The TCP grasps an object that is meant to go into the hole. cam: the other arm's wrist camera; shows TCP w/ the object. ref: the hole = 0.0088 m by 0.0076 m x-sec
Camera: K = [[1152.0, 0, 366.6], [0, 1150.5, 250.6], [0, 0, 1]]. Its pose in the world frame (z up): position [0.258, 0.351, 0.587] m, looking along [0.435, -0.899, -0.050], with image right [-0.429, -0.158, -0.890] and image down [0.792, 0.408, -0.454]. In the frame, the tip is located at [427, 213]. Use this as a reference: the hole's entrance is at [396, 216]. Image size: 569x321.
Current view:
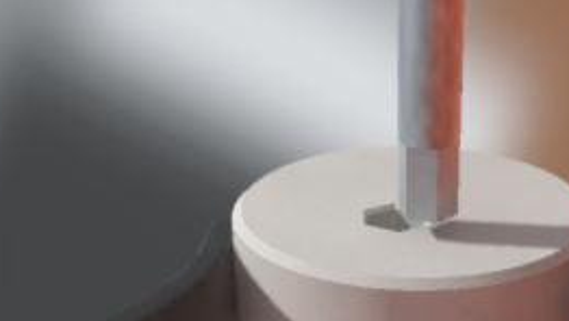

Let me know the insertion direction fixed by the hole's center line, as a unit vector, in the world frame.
[0.90, 0.00, -0.43]
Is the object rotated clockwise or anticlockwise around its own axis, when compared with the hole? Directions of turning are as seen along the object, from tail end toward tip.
anticlockwise
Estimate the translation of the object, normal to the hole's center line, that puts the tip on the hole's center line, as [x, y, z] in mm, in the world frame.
[1.9, -3.7, 4.0]
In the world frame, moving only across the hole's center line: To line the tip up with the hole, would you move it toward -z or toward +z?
+z
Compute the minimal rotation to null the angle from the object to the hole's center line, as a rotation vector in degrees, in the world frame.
[0, -1, 0]
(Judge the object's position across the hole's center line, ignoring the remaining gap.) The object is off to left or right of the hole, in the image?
Right
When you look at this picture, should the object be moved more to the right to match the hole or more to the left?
left
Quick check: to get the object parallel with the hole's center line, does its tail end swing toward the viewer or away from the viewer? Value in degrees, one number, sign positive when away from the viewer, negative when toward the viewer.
0
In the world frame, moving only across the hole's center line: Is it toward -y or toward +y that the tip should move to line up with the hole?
-y
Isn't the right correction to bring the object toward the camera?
No
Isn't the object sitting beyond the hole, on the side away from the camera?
No
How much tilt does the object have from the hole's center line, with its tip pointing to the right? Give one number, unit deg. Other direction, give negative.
1
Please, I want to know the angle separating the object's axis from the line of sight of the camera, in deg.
68
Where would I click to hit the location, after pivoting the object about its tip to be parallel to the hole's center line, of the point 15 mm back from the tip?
[430, 100]
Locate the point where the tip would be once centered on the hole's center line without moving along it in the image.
[397, 200]
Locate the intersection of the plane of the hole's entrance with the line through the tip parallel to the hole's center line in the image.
[427, 230]
